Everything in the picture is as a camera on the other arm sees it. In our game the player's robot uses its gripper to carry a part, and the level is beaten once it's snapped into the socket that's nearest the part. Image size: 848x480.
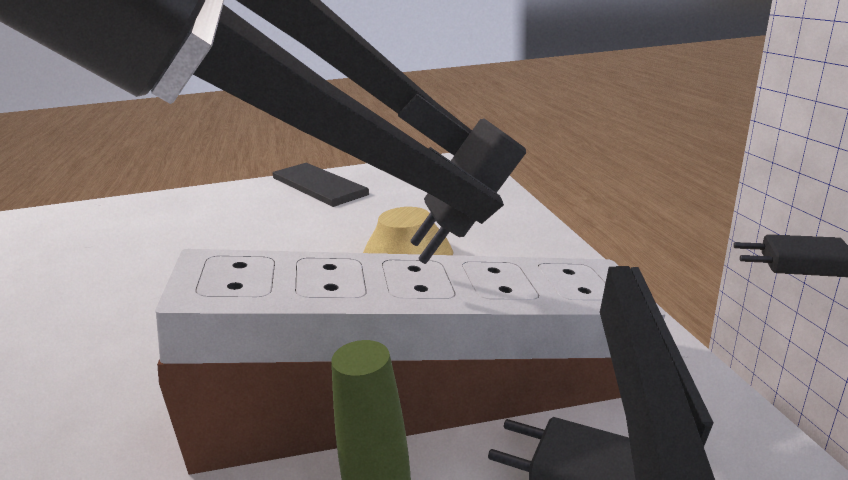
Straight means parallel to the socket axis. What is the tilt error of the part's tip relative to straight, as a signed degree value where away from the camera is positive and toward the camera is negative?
-9°
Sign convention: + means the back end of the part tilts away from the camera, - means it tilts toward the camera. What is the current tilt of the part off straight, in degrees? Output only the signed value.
+9
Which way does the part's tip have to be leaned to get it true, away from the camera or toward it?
Away
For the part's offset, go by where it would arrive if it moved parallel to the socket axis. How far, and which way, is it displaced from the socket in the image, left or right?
1.4 mm left
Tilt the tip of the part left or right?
Right
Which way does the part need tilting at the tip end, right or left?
Right
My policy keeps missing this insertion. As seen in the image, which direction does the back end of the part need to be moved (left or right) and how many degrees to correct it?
Left, 28 degrees
